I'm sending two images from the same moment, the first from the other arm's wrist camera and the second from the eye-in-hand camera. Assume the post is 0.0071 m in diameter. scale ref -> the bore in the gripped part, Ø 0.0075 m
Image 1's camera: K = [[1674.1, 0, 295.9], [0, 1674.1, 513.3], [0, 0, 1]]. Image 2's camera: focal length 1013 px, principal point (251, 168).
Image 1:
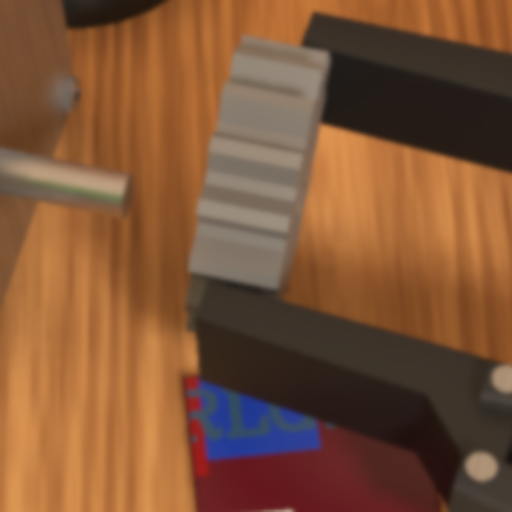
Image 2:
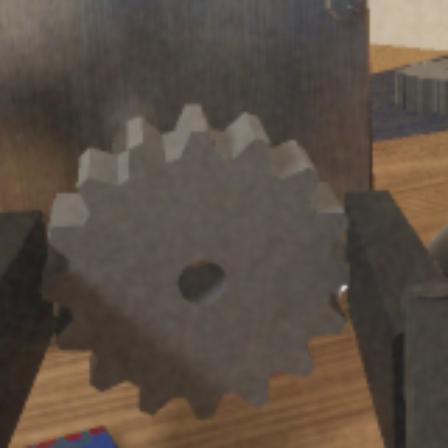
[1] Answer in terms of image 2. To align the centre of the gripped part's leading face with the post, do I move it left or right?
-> left
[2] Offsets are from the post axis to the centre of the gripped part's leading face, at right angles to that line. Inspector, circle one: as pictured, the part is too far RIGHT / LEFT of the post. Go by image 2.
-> Right
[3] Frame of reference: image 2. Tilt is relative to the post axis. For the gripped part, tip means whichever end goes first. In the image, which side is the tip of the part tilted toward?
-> Left
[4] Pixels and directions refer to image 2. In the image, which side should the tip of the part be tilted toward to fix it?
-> Right
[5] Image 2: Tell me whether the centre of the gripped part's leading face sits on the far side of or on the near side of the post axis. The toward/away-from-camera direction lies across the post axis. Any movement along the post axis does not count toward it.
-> far side
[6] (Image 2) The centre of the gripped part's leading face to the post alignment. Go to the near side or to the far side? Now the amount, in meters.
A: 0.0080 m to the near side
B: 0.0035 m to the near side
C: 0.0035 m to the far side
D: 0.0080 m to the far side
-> A
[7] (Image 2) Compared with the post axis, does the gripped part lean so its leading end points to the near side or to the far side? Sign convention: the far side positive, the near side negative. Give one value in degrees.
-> -4
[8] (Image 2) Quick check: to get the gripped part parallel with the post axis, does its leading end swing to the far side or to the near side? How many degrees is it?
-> far side, 4°
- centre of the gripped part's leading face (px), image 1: (216, 186)
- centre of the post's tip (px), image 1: (128, 196)
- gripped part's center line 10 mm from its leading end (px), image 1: (276, 198)
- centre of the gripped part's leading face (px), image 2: (195, 246)
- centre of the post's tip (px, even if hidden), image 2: (126, 182)
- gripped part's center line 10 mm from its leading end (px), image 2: (200, 271)
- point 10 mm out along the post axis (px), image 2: (124, 199)
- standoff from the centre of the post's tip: 0.0114 m
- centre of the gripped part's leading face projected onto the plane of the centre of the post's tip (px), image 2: (193, 224)
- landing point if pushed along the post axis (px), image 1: (149, 173)
